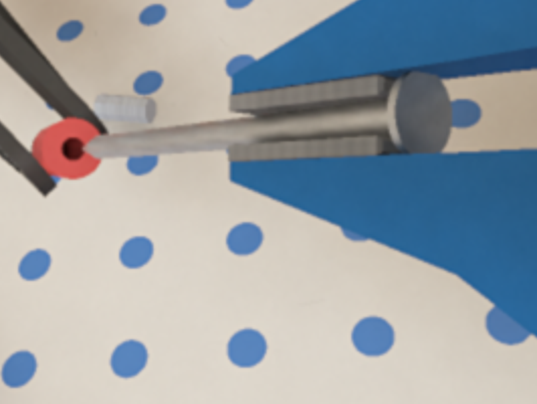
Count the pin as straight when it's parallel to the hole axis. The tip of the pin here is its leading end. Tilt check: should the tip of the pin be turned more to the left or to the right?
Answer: right
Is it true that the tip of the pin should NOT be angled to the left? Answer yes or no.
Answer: yes
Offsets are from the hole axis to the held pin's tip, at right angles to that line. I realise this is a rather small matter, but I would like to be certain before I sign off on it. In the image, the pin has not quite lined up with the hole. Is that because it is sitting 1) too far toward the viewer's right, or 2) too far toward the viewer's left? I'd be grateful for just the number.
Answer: 1
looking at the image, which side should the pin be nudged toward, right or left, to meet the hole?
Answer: left
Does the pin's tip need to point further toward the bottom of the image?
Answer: No
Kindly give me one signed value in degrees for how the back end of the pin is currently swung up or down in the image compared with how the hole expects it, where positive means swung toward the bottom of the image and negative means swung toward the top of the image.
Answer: -2.0°
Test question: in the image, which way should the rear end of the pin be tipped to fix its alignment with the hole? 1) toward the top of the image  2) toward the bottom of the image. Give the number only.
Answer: 2
